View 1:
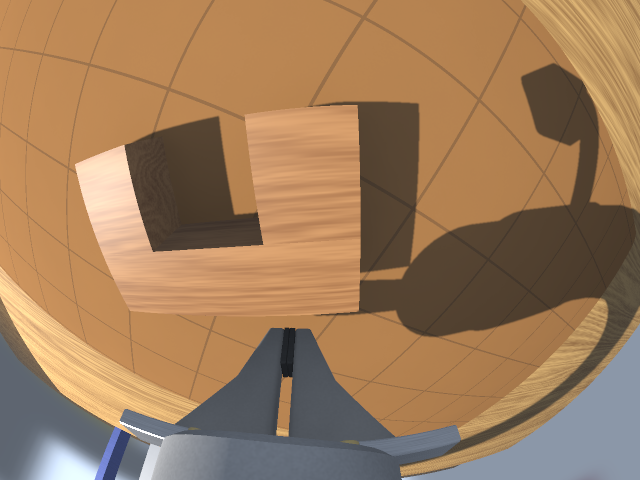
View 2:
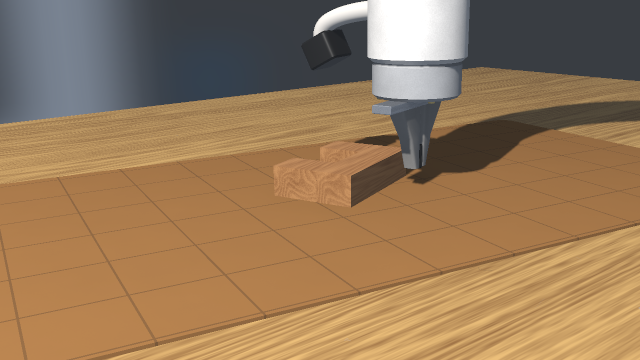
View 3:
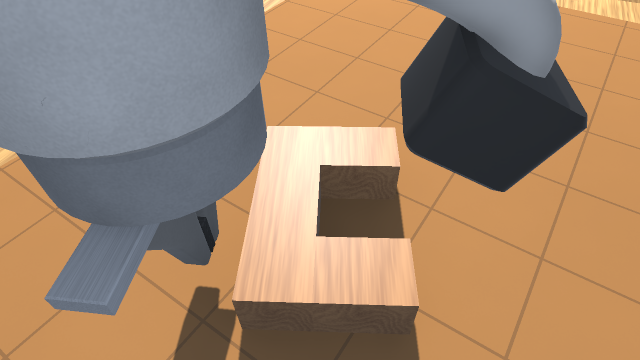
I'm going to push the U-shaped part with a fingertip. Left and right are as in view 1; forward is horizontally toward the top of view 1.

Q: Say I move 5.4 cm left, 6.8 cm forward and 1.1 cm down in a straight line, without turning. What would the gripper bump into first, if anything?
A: The U-shaped part
